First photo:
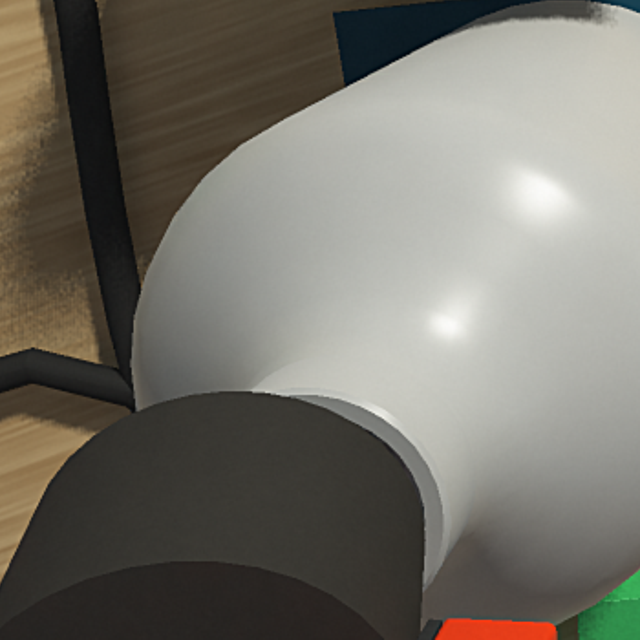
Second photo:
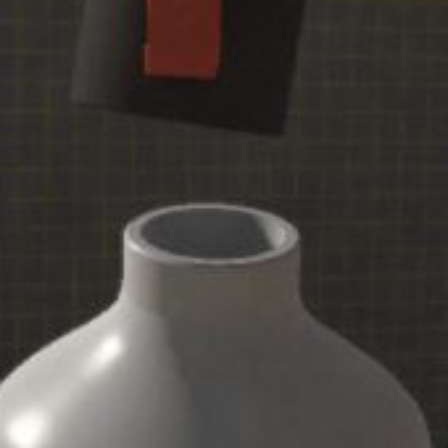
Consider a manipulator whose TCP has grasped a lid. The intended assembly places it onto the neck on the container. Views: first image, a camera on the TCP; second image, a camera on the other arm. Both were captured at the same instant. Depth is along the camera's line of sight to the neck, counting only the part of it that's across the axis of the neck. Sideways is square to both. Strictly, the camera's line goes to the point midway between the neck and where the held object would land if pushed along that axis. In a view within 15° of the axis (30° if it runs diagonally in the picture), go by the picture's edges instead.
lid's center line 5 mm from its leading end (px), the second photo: (182, 87)
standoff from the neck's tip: 18.2 mm
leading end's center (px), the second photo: (177, 119)
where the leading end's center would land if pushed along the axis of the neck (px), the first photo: (315, 461)
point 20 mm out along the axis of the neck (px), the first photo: (225, 621)
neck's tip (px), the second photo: (212, 232)
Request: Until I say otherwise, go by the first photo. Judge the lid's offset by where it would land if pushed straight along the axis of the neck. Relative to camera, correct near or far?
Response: Far
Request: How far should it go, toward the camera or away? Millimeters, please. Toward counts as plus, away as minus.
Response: -4.9 mm
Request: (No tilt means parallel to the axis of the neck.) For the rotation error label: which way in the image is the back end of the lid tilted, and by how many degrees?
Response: Right, 17°
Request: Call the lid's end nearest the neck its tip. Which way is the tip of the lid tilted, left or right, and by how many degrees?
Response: Left, 17 degrees
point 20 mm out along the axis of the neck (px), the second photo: (217, 110)
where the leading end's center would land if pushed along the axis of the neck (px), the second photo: (174, 230)
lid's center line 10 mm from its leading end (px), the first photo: (216, 620)
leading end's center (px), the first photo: (234, 550)
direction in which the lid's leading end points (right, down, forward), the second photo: [-0.17, 0.98, 0.09]
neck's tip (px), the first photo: (315, 514)
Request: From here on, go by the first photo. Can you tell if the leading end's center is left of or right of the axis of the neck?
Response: left
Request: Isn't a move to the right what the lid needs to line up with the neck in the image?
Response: Yes
